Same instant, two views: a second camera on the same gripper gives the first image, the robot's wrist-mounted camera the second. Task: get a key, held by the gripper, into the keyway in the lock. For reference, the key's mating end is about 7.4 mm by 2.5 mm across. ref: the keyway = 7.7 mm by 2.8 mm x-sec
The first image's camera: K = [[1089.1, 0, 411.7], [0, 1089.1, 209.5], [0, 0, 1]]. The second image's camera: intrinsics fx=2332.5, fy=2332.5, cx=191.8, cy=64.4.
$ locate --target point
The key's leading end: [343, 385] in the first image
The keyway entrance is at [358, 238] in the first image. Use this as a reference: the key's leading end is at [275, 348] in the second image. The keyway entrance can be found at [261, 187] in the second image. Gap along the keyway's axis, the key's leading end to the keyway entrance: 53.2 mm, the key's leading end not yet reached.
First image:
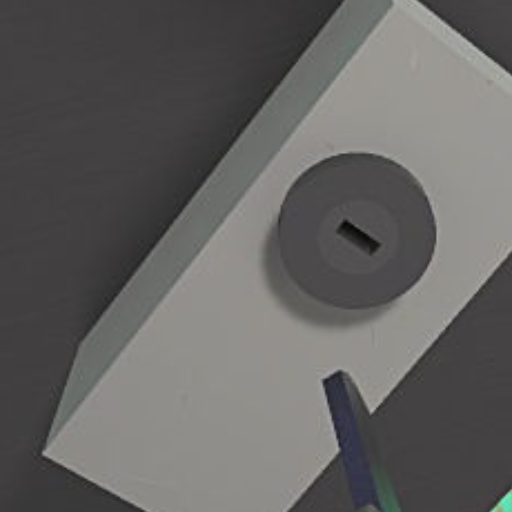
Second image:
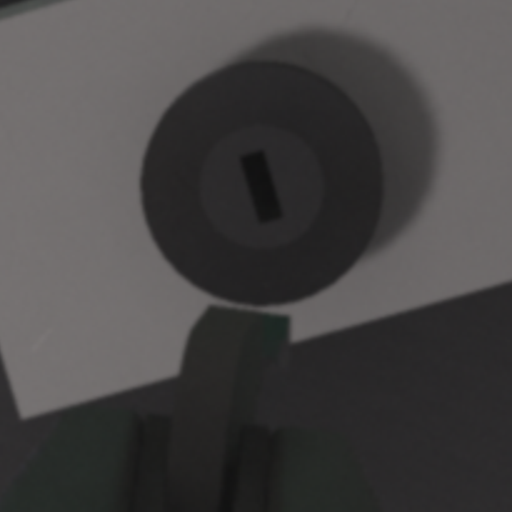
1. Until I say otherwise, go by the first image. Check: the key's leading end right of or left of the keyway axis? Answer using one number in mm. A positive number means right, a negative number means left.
-5.2
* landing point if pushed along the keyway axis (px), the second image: [287, 240]
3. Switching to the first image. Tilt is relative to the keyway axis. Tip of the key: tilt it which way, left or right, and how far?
5° to the right
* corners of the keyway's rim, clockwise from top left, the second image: [238, 156], [263, 149], [283, 217], [259, 224]
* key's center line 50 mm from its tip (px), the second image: [198, 490]
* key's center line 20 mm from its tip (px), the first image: [371, 481]
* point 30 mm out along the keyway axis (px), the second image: [251, 234]
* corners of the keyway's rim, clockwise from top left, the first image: [344, 219], [381, 244], [371, 256], [334, 231]
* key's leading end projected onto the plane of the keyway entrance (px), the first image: [323, 221]
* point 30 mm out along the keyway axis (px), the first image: [374, 319]
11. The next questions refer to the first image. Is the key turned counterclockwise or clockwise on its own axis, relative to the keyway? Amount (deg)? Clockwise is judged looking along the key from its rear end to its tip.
clockwise, 23 degrees
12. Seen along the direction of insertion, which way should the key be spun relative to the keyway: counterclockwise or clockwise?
It should be spun counterclockwise.
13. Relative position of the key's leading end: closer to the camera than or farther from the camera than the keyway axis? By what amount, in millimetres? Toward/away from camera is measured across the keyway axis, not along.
closer, 3.8 mm
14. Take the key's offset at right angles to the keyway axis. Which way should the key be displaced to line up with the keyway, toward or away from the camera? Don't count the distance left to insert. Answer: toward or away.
away
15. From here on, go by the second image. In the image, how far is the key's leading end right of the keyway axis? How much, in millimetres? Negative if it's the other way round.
2.9
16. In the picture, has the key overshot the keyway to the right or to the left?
It has overshot to the right.
